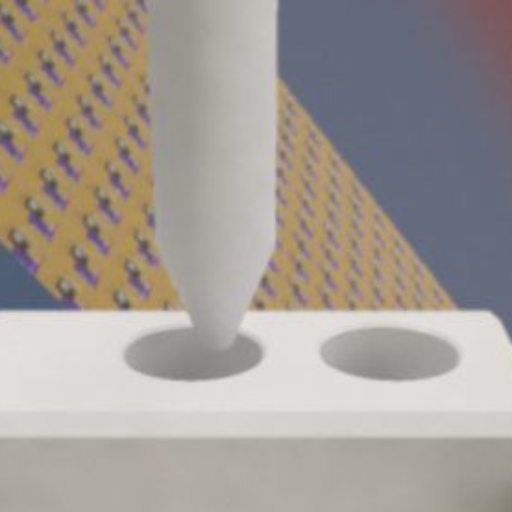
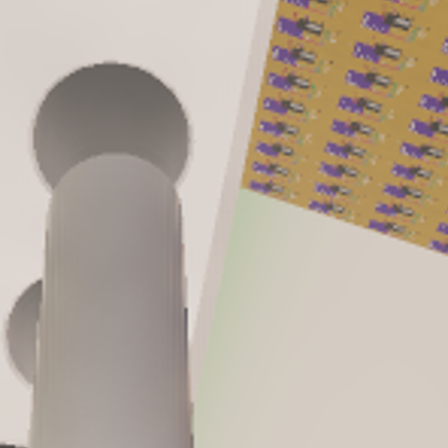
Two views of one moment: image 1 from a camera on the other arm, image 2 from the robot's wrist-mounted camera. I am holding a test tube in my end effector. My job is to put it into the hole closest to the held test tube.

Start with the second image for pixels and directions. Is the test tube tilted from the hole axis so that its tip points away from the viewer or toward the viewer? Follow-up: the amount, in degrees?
0 degrees
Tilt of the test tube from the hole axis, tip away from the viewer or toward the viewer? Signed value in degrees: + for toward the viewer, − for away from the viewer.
0
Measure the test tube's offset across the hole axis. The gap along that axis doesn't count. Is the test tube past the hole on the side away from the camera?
Yes
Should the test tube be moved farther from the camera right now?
No
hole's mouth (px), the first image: (193, 350)
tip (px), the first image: (217, 345)
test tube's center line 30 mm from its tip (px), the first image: (212, 87)
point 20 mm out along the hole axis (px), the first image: (189, 184)
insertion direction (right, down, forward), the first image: [0.00, 0.88, 0.47]
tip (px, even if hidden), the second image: (115, 170)
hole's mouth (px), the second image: (111, 142)
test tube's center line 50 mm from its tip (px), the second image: (111, 401)
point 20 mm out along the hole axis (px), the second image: (102, 222)
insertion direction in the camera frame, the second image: [0.06, -0.61, 0.79]
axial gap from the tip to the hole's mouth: 0.2 mm
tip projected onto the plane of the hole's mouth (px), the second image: (115, 169)
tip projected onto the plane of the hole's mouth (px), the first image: (217, 347)
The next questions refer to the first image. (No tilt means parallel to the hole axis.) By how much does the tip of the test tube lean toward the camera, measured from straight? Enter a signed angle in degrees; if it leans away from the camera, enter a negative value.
2°
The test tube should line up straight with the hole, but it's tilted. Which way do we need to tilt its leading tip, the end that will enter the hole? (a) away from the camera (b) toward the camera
a
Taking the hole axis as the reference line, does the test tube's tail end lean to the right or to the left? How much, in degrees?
0 degrees
